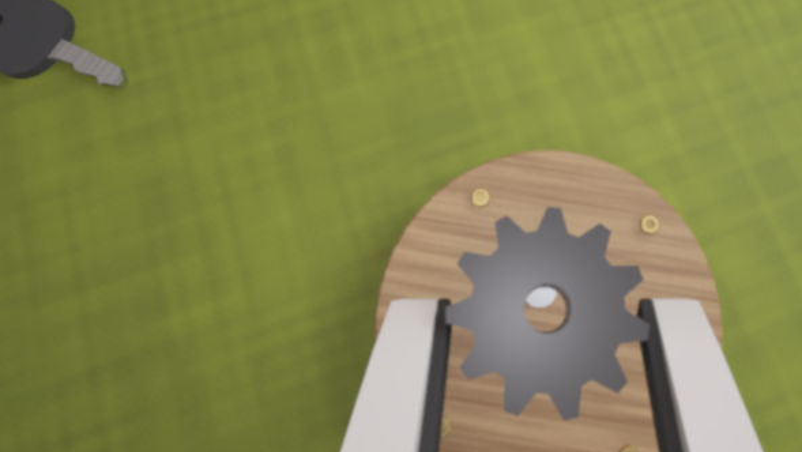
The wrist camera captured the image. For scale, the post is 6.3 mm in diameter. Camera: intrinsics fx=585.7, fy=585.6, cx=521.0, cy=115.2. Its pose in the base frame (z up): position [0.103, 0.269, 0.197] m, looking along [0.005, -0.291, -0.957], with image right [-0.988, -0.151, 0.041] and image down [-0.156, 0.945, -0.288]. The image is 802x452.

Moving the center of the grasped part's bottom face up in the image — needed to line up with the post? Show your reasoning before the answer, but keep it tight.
Leading end at (544, 309), post at (539, 289)
Gap along the axis ≈ 13.4 mm
Pushed straight on, it lands at (538, 307)
Its miss has a component of 18.2 px down in the image
Scale that way ≈ 5.77 px/mm
Offset = 18.2 / 5.77 = 3.2 mm
So: Yes
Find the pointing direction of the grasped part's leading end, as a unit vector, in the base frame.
[-0.05, 0.03, -1.00]
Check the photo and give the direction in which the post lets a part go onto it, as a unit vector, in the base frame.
[0.00, 0.00, -1.00]
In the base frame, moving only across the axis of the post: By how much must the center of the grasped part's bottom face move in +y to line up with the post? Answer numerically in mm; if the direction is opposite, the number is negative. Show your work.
Move right ≈ 0.2 mm, along [-0.99, -0.15, 0.00]
Move down in the image ≈ -3.1 mm, along [-0.15, 0.99, 0.00]
y: 0.2 × -0.15 + -3.1 × 0.99 = -3.1 mm
So: -3.1
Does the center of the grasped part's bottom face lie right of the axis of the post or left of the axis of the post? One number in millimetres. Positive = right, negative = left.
-0.2
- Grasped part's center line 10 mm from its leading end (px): (547, 308)
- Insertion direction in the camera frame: [-0.04, 0.29, 0.96]
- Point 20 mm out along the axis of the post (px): (548, 288)
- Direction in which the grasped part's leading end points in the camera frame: [0.00, 0.33, 0.95]
